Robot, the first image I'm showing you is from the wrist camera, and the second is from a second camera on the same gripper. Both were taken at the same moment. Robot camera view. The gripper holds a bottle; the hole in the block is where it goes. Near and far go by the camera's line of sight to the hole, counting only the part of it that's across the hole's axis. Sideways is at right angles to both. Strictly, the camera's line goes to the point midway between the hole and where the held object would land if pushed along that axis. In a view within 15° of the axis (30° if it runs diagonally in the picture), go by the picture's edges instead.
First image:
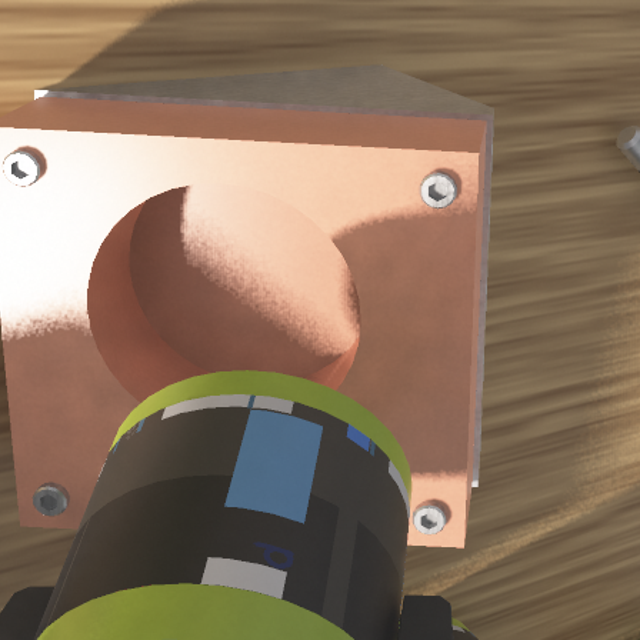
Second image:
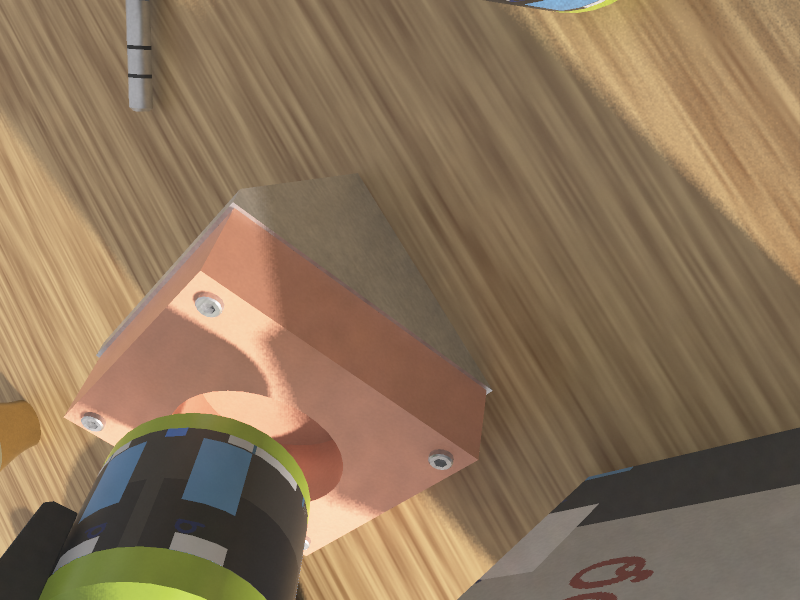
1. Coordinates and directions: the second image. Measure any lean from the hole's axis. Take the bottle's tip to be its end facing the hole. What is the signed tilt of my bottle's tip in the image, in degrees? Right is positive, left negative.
-3°
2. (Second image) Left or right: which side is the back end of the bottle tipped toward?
Right
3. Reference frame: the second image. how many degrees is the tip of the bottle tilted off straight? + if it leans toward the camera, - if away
-16°
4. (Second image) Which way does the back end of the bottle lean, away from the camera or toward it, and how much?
Toward the camera, 16 degrees.
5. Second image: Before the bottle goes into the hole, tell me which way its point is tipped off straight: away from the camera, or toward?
Away
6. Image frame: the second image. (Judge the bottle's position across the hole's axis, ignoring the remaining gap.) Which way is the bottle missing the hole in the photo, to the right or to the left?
It's missing it to the left.
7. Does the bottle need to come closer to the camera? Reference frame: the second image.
No.
